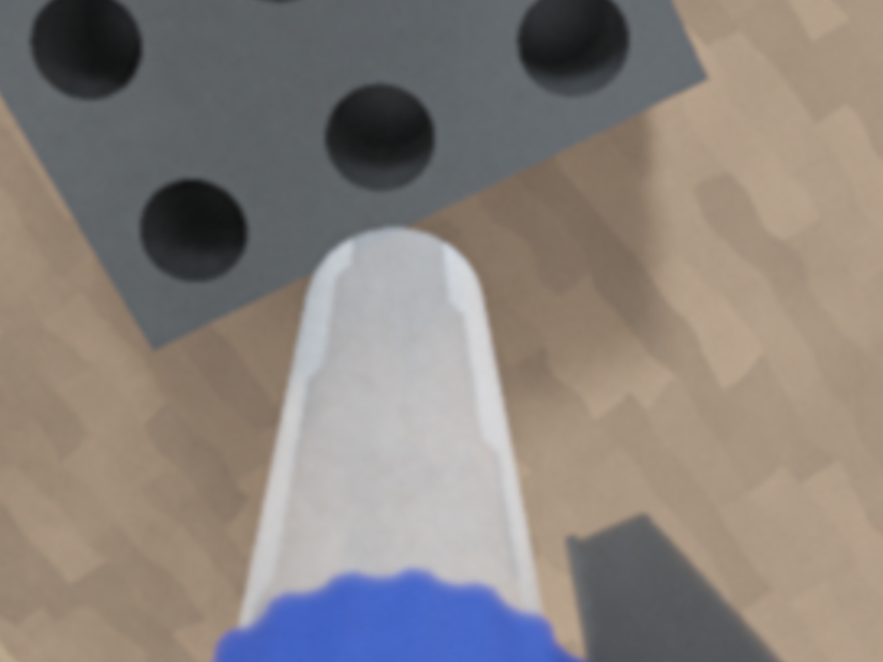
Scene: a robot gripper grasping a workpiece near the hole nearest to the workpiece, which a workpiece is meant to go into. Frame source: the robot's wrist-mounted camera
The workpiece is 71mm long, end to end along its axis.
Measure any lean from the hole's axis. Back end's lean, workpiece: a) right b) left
a

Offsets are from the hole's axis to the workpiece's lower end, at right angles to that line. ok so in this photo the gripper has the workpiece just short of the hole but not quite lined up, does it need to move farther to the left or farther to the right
farther to the left

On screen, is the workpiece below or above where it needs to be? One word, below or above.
above

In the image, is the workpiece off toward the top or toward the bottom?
Top

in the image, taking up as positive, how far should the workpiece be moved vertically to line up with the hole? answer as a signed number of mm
-2.3 mm
